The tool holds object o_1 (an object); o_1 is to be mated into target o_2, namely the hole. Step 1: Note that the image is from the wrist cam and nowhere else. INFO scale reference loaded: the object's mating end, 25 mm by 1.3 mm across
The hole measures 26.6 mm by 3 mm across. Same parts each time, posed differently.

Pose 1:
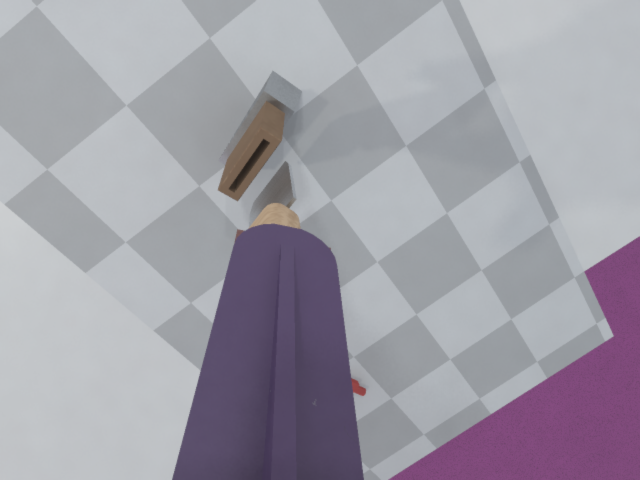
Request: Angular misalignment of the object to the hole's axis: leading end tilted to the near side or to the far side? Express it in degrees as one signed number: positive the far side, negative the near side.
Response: 9
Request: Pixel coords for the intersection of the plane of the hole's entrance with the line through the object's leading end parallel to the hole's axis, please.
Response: (270, 180)
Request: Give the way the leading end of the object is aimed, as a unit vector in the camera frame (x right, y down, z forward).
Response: [-0.11, -0.49, 0.87]

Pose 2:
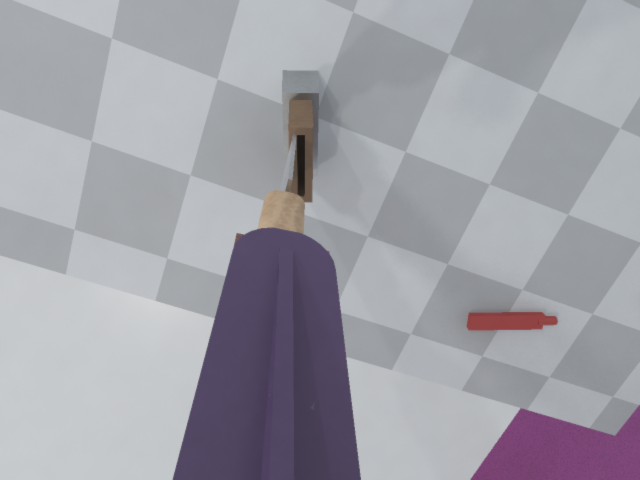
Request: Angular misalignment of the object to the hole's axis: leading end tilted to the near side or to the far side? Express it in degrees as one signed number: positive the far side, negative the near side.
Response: 1
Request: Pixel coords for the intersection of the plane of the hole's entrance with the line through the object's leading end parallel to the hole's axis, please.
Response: (287, 158)
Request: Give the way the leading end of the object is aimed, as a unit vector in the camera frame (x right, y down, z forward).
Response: [-0.01, -0.59, 0.81]
